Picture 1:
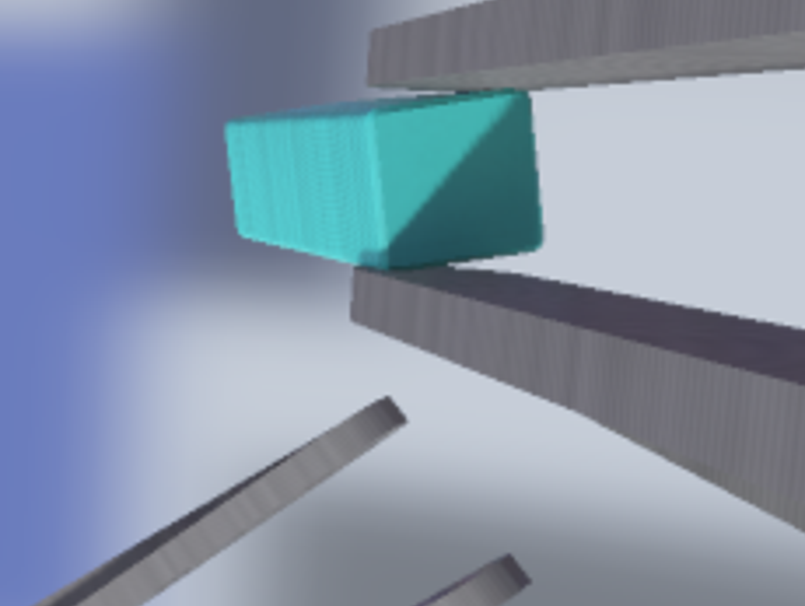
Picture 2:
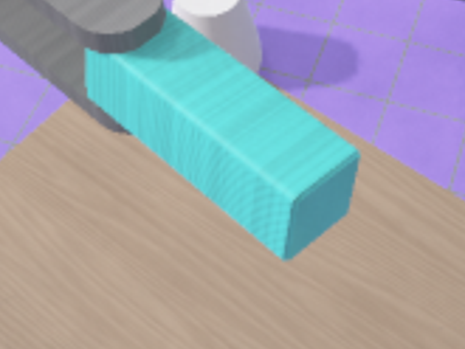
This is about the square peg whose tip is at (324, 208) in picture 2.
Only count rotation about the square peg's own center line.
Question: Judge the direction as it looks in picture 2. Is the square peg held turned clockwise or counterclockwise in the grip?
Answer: clockwise
